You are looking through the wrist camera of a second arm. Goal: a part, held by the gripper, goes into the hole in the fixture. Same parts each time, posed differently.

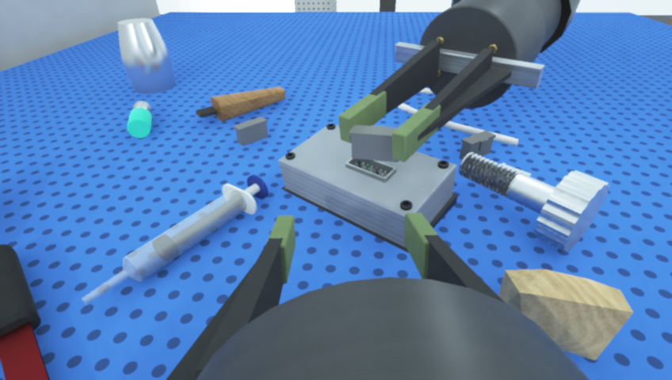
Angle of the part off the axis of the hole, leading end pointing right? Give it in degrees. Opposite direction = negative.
-3
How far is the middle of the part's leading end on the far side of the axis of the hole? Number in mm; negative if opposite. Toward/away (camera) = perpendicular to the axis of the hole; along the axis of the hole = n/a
-9.3
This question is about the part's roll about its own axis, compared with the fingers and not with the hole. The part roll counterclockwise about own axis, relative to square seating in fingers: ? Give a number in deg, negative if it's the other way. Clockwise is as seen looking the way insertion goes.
25
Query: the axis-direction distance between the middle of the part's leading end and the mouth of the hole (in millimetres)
12.6

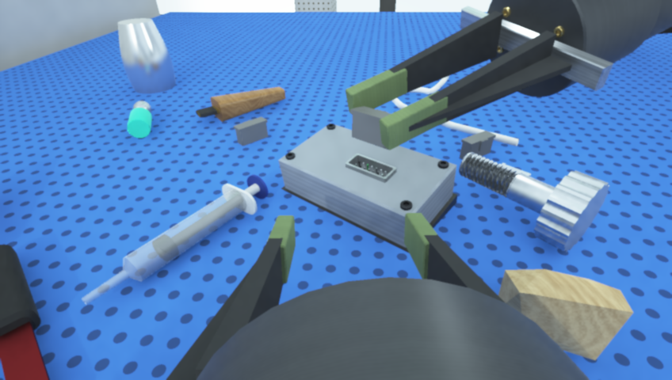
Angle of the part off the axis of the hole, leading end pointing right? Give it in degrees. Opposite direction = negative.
-5
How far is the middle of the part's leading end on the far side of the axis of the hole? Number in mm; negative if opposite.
-3.9
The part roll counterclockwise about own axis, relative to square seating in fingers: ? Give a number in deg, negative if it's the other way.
19
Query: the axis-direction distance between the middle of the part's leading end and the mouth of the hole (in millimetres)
18.6

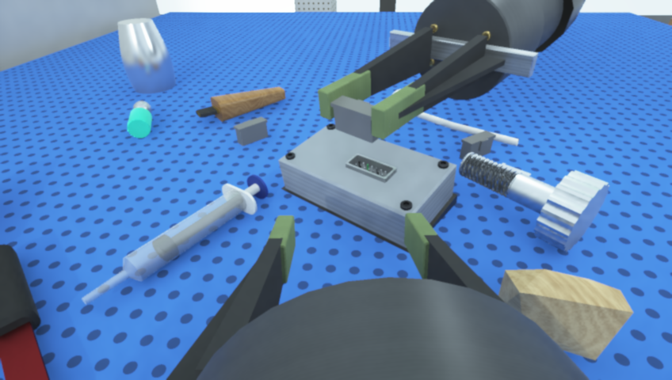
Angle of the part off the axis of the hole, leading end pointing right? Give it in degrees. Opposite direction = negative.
0
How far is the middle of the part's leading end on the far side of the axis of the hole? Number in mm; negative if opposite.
-6.1
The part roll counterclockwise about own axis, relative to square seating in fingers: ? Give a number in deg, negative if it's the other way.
0
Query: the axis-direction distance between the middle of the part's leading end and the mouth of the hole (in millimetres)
25.7

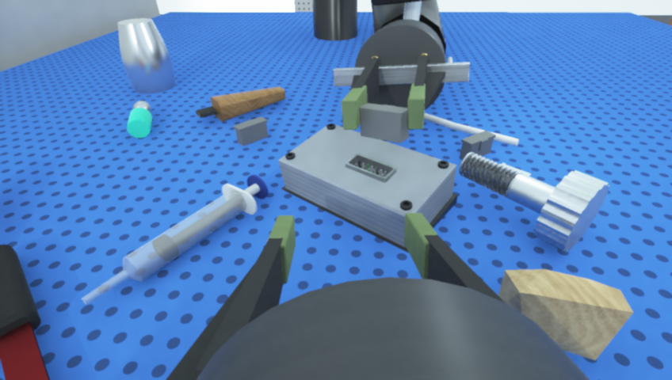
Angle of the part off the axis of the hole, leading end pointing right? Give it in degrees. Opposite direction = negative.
0
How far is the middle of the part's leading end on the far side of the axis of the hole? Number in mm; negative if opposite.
-5.9
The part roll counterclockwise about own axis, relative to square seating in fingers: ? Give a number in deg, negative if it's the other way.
-28
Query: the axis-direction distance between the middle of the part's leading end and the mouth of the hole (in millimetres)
21.9

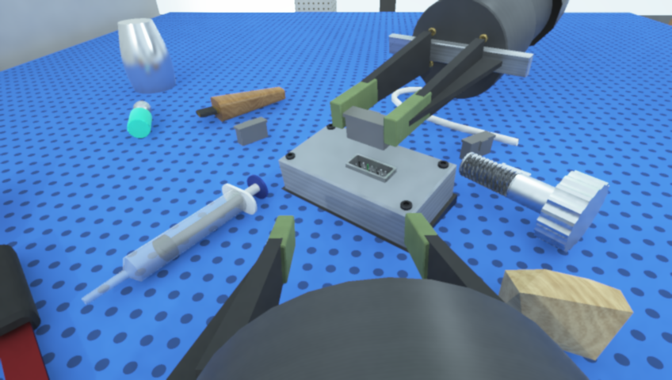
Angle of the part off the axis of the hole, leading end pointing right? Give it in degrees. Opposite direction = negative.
0
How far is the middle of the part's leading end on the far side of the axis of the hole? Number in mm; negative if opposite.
0.0
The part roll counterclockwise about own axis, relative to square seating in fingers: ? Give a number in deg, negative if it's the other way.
0
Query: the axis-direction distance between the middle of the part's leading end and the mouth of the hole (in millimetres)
16.5

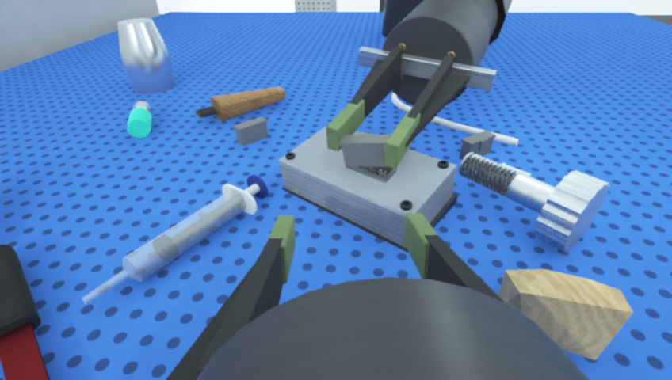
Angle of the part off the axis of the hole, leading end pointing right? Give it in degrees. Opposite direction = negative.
5
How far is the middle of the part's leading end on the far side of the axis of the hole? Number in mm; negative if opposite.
-1.6
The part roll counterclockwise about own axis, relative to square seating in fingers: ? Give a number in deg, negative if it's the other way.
11
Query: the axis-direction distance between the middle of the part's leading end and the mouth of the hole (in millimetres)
3.4

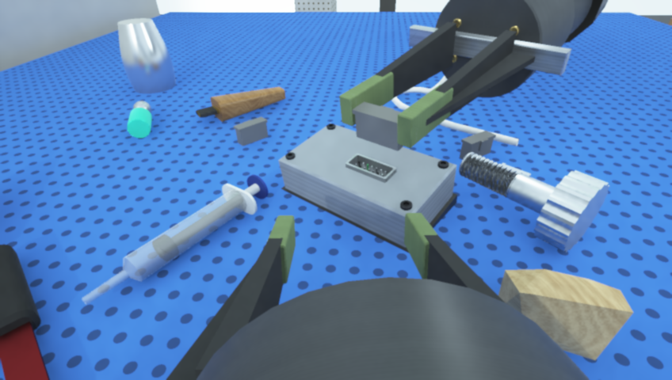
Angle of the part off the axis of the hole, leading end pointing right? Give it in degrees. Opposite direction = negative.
0
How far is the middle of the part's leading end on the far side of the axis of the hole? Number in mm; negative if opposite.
-14.8
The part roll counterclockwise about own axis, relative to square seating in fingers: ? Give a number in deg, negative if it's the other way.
3
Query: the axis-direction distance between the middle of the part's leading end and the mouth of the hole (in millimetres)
26.1
